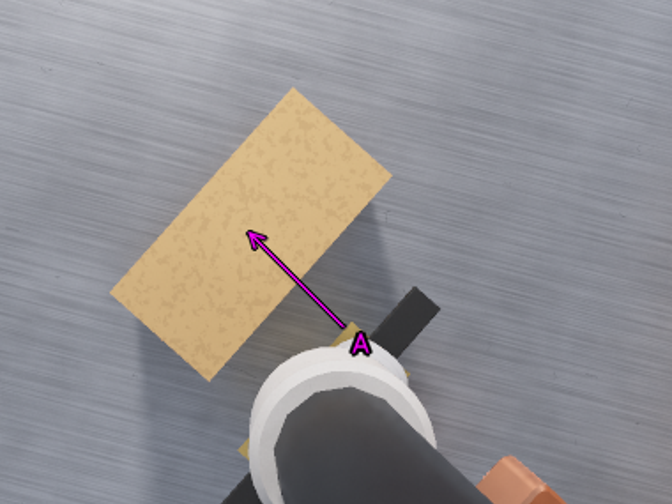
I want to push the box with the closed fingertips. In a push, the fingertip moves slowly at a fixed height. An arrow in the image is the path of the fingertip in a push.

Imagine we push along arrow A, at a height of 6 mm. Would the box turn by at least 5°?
No
